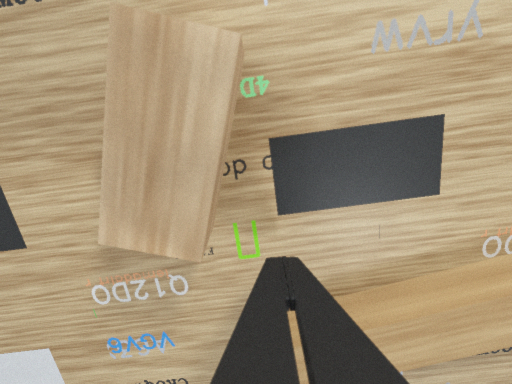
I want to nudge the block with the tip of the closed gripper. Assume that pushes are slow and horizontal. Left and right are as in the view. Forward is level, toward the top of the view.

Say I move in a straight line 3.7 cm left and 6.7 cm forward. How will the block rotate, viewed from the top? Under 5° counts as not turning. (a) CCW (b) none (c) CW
a

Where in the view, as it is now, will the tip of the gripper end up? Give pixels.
(178, 89)

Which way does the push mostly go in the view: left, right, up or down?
up

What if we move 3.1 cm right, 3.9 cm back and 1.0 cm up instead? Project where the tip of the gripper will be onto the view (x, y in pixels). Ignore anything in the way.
(353, 355)
